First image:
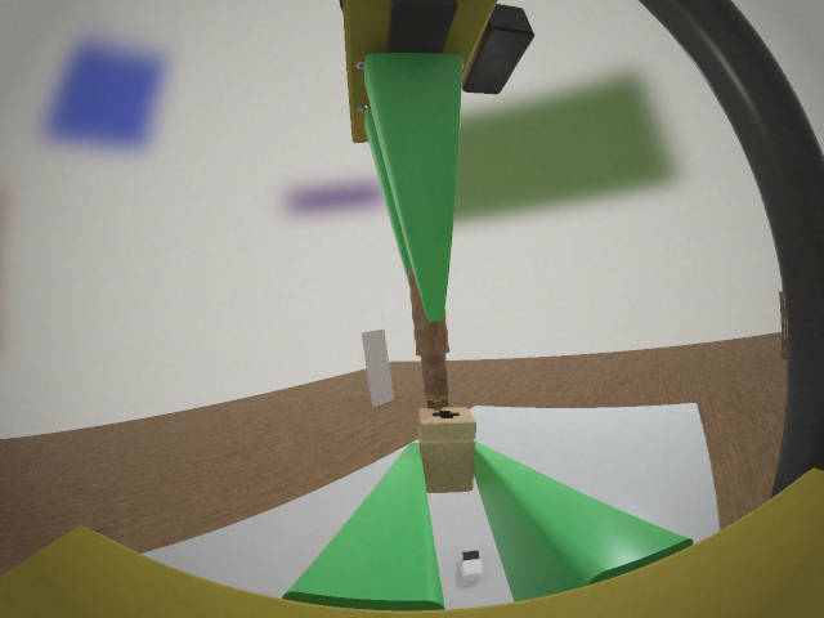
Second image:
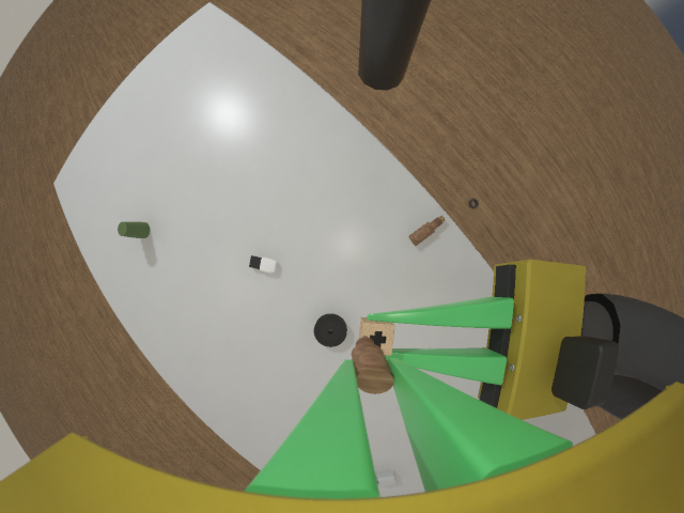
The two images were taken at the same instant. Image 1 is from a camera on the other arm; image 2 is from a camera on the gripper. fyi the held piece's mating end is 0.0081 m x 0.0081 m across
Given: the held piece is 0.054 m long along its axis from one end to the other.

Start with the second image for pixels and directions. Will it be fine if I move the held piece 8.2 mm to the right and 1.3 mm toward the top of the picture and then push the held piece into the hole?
No. Tilt the held piece's rear end 6° toward the top of the picture, pivoting on its leading end. Roll it 4° anticlockwise, as seen from its rear end. Then make that move, and push it straight in.
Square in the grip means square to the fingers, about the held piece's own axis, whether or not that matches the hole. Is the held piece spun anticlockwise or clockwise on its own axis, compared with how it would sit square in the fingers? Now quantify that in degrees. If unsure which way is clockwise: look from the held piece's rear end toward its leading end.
clockwise, 10°
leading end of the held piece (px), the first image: (438, 407)
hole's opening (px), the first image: (445, 414)
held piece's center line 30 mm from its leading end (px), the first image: (430, 330)
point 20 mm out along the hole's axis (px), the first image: (446, 361)
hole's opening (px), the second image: (377, 339)
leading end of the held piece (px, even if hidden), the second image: (364, 342)
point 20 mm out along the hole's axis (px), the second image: (382, 346)
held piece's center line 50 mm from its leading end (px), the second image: (374, 377)
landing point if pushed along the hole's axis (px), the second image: (364, 341)
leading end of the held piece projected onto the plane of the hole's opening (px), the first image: (438, 408)
